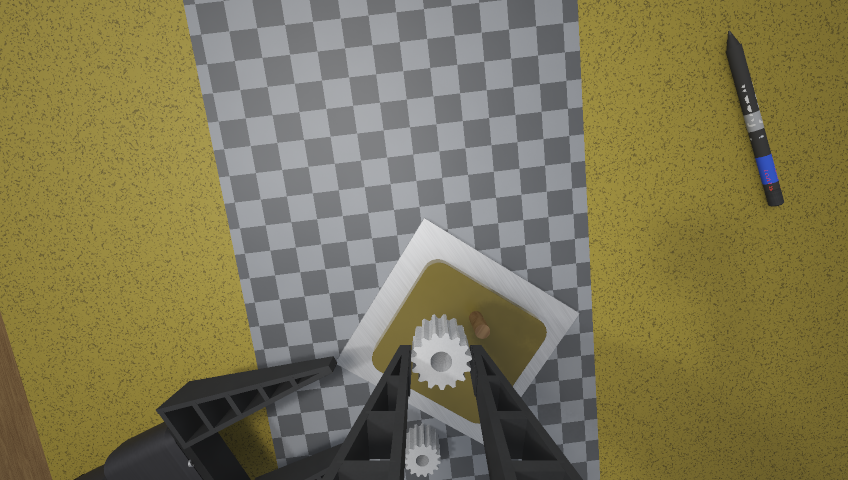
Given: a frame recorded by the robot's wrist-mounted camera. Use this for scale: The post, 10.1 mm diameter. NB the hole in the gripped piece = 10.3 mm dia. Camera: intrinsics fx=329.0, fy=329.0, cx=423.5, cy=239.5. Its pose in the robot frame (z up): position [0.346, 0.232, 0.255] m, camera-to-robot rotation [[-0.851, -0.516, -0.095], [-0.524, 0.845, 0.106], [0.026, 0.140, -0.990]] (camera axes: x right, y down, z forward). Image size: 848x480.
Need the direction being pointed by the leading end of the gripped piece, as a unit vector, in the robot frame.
[-0.03, -0.03, -1.00]
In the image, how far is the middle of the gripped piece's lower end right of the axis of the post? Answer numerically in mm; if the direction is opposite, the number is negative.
-25.8
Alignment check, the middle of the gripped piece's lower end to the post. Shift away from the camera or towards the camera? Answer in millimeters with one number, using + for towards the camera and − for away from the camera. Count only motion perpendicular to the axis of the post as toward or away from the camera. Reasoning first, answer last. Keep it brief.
Leading end at (439, 339), post at (482, 331)
Gap along the axis ≈ 39.0 mm
Pushed straight on, it lands at (435, 313)
Its miss has a component of 32.0 px towards the camera
Scale that way ≈ 1.43 px/mm
Offset = 32.0 / 1.43 = 22.4 mm
Final answer: -22.4
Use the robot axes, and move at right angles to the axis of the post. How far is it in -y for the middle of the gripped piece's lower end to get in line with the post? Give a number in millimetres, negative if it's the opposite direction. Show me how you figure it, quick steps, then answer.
Move right ≈ 25.8 mm, along [-0.64, -0.77, 0.00]
Move away from the camera ≈ 22.4 mm, along [-0.77, 0.64, 0.00]
y: 25.8 × -0.77 + 22.4 × 0.64 = -5.5 mm
Final answer: 5.5
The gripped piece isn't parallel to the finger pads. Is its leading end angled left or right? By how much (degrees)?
Right, 1°
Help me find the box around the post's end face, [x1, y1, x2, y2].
[475, 324, 490, 338]
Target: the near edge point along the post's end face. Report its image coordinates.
(480, 324)
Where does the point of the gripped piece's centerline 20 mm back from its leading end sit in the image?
(441, 358)
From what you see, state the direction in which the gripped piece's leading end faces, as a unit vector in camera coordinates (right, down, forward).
[0.02, -0.15, 0.99]
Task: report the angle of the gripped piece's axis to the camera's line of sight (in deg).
25°
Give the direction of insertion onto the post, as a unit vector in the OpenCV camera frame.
[-0.03, -0.14, 0.99]
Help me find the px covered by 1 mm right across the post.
1.5
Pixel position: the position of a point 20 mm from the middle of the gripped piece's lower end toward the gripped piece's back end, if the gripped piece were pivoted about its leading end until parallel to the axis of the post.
(442, 357)
